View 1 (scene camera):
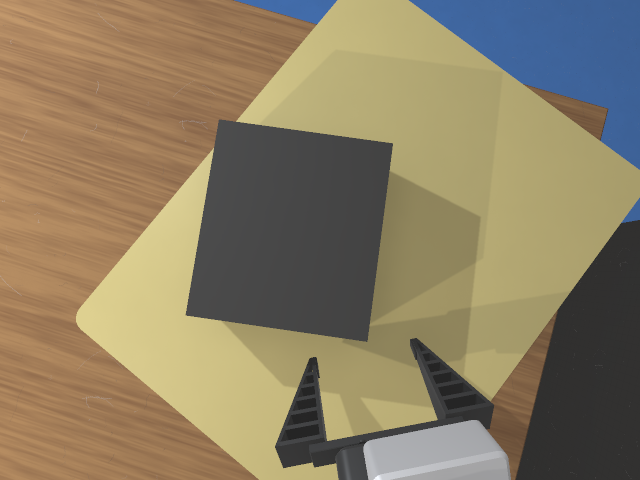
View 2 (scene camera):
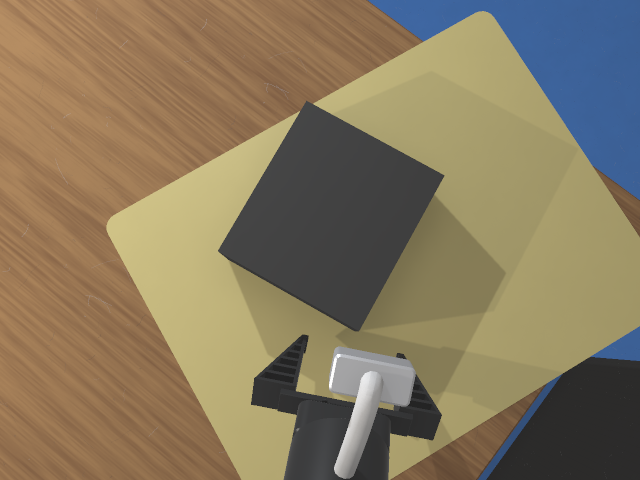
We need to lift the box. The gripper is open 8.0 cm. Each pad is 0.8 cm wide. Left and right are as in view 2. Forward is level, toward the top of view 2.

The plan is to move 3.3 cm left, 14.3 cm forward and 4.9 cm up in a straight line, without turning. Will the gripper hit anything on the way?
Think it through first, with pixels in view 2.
Path of the gripper's tip: [352, 347] to [315, 178]
Height above the table: 2.1 cm to 7.0 cm
After 3.6 cm, a finger hits the box at [299, 298].
Answer: Yes.
